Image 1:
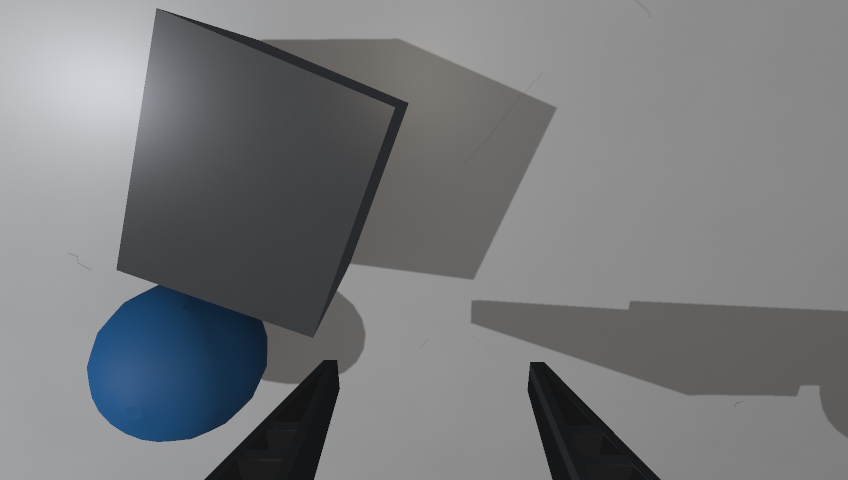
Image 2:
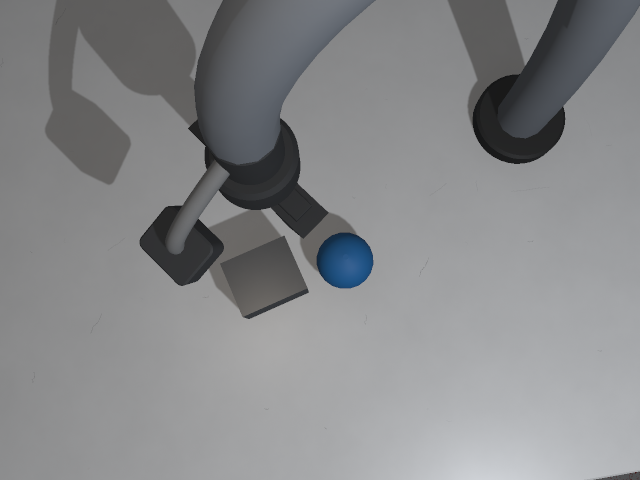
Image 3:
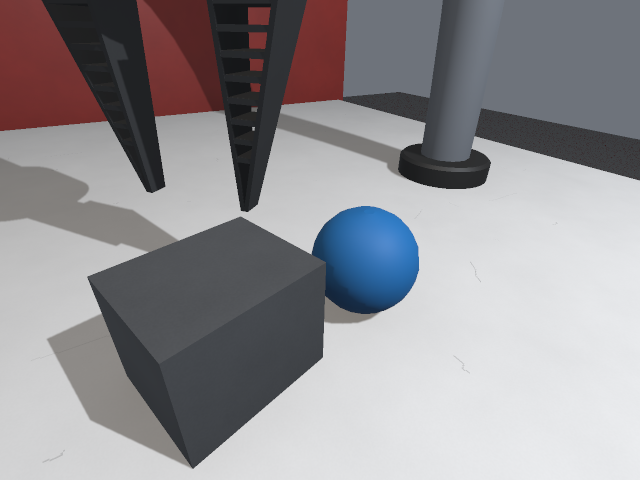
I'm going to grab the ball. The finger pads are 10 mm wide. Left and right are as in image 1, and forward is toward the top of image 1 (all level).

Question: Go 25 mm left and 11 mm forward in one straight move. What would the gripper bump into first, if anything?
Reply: Nothing
